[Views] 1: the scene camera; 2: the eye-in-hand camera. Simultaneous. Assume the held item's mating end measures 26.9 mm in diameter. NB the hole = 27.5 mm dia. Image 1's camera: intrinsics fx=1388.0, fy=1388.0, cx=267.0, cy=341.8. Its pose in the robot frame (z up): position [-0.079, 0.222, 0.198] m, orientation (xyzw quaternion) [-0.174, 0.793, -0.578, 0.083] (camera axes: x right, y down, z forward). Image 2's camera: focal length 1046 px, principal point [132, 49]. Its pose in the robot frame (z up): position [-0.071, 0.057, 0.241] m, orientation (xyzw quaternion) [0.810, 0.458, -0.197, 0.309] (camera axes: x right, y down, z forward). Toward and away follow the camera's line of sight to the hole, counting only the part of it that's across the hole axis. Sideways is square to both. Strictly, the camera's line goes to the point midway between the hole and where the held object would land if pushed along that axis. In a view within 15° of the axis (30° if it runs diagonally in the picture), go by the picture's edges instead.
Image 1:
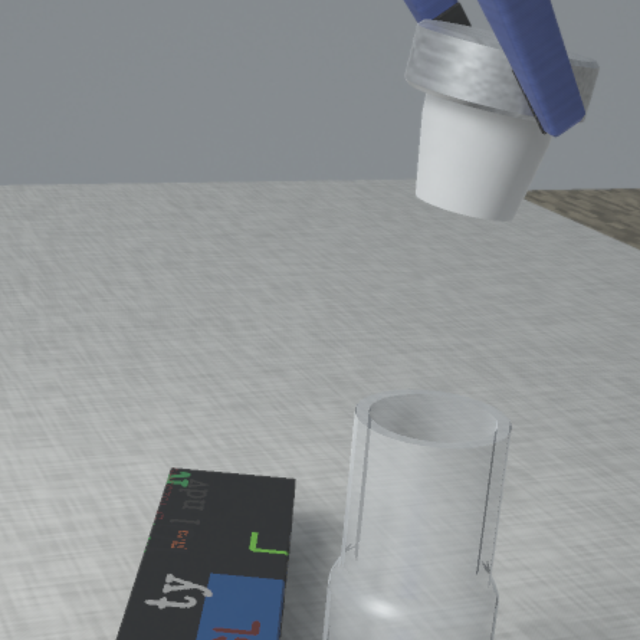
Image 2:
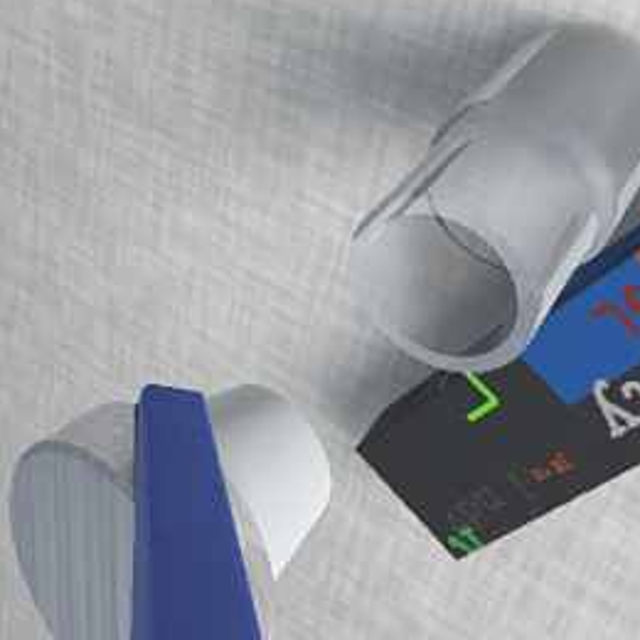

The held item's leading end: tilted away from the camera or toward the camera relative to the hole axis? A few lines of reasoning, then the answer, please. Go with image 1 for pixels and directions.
If it were straight, the held item would be seen about 78° from end-on
It's seen about 80° from end-on
Its back end leans 80 - 78 = 2° away from the camera, so its leading end points toward the camera
Final answer: toward
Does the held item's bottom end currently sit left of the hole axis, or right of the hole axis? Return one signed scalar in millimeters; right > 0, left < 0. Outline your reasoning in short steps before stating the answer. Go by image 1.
Leading end at [464, 205], hole at [433, 417]
Gap along the axis ≈ 44.4 mm
Pushed straight in, it lands at [441, 403]
Its miss has a component of 6.6 px right
Scale that way ≈ 4.66 px/mm
Offset = 6.6 / 4.66 = 1.4 mm
Final answer: 1.4
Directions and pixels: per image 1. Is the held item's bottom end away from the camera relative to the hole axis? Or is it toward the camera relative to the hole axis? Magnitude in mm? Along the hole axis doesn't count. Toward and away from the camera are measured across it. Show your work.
Image 1: leading end at [464, 205], hole at [433, 417]
Image 2: leading end at [270, 451], hole at [437, 286]
Let g be the gap along the axis, d the offset away from image 1's camera, and s the offset to the right in image 1
s ≈ 1.4 mm
In image 1 it looks 44.8 mm out along the axis: 0.93 g + 0.36 d = 44.8
In image 2 it looks 34.4 mm out along the axis: 0.62 g + 0.76 d - 0.2 s = 34.4
Solving: g = 44.6 mm, d = 9.3 mm
Final answer: away, 9.3 mm
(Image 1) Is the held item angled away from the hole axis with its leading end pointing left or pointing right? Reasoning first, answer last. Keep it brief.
Leading end at [464, 205]
30 mm back along its center line: [503, 63]
If it were straight, that would be at [481, 60]
The difference has a component of 21.5 px right
At about 4.98 px/mm, that's 21.5 / 4.98 = 4.3 mm
Its back end leans asin(4.3 / 30) = 8° that way, so its leading end points left
Final answer: left
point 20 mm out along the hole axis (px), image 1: [443, 328]
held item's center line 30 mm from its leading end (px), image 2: [126, 566]
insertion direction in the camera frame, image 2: [0.60, -0.32, 0.73]
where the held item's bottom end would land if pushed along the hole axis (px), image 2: [396, 301]
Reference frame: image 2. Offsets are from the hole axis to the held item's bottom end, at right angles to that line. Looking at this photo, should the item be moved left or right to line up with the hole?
It should be moved right.
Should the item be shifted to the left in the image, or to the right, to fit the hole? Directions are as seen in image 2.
It should be shifted to the right.
